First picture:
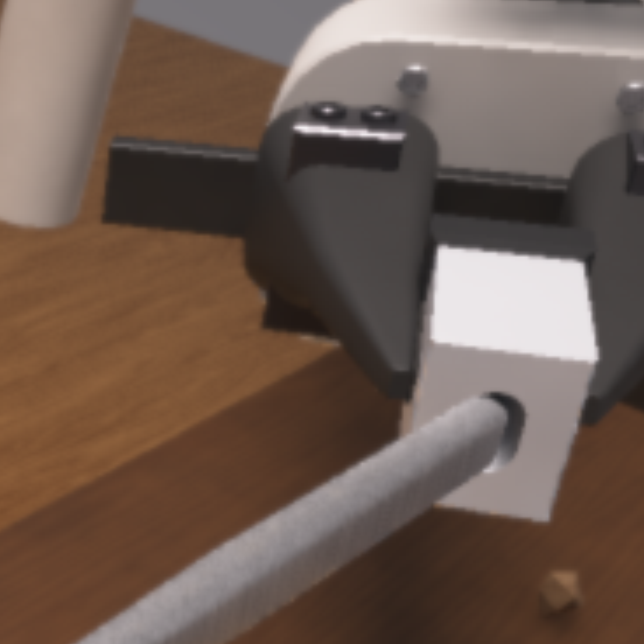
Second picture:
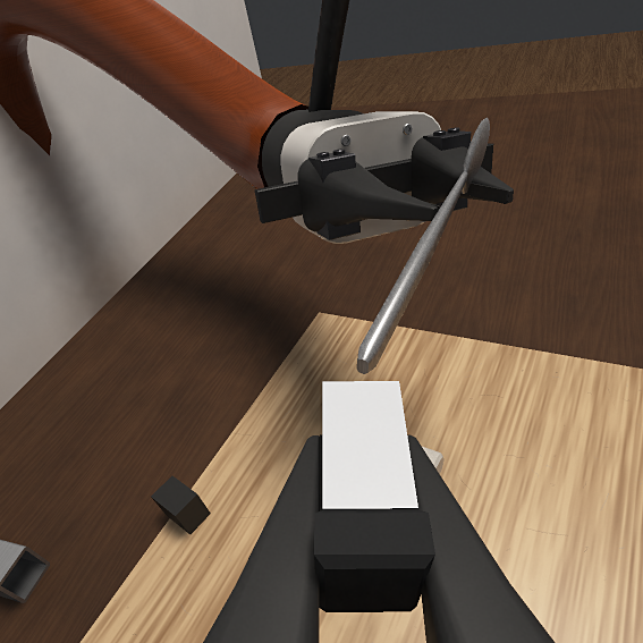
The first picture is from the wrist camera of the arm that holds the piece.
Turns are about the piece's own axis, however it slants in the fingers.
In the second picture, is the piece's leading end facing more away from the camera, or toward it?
Toward
